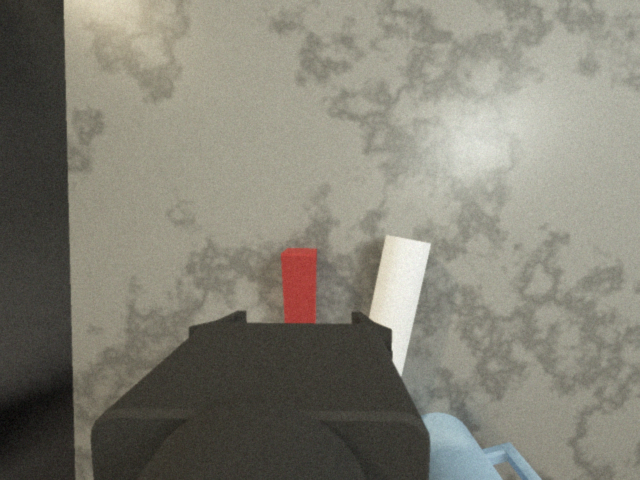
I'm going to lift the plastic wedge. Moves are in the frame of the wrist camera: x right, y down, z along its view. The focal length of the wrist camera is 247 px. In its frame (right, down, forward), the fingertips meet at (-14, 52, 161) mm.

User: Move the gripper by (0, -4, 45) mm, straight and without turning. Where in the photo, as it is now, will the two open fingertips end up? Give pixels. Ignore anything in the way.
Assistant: (263, 297) and (344, 298)

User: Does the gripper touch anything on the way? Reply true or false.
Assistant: false

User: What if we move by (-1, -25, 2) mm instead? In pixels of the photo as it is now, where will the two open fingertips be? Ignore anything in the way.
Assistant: (246, 280) and (349, 281)

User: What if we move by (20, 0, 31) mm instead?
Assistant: (284, 306) and (372, 307)

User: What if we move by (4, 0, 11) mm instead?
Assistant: (256, 314) and (354, 315)

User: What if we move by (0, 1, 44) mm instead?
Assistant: (262, 303) and (344, 304)

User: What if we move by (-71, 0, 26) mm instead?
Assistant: (163, 308) and (253, 309)

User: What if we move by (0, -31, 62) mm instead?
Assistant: (267, 263) and (342, 264)

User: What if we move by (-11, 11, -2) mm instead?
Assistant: (229, 338) and (335, 339)

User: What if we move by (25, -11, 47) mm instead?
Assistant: (292, 288) and (373, 289)
